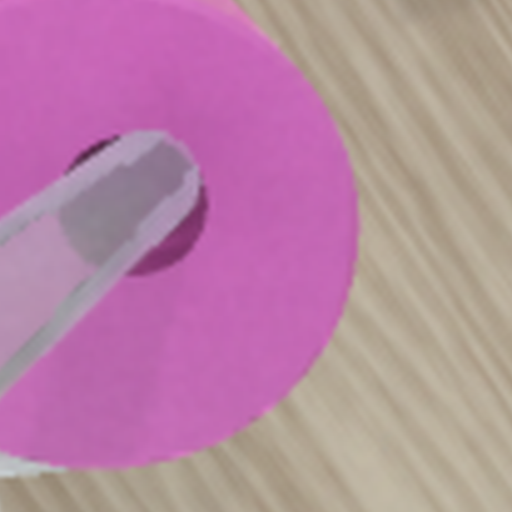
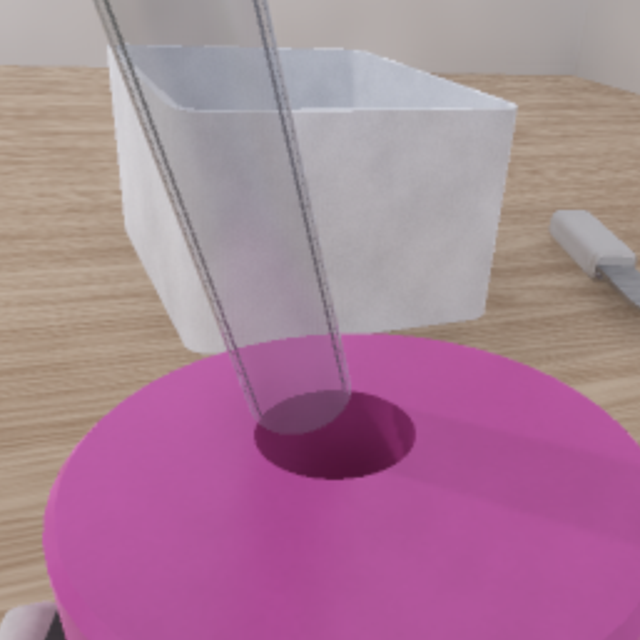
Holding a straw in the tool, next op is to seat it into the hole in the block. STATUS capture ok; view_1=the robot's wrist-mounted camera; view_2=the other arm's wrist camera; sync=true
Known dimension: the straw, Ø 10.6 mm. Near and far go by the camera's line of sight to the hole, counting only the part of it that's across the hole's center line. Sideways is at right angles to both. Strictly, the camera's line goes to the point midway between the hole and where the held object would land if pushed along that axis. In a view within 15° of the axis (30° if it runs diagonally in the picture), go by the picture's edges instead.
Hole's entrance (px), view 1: (131, 206)
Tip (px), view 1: (150, 178)
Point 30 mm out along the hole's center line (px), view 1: (163, 306)
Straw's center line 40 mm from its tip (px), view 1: (39, 268)
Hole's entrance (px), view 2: (335, 430)
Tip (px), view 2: (299, 393)
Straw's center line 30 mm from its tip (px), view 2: (217, 117)
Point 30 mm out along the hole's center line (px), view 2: (333, 116)
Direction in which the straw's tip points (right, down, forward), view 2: [0.13, 0.64, 0.76]
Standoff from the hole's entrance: 2.9 mm
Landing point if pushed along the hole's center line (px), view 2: (300, 417)
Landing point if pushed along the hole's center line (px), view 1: (147, 170)
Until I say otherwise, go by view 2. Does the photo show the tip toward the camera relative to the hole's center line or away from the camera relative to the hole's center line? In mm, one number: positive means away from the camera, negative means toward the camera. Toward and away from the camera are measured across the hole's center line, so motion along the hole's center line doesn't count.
2.7
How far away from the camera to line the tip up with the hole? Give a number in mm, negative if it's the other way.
-2.7
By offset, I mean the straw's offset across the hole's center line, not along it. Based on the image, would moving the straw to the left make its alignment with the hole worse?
Yes
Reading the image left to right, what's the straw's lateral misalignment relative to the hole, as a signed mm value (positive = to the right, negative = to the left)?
-3.5 mm
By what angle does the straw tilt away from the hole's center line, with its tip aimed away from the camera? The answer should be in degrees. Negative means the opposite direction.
18
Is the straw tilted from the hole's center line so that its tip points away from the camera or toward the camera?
Away
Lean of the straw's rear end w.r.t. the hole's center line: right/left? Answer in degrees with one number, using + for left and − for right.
10
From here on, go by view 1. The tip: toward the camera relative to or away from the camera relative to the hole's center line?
Toward
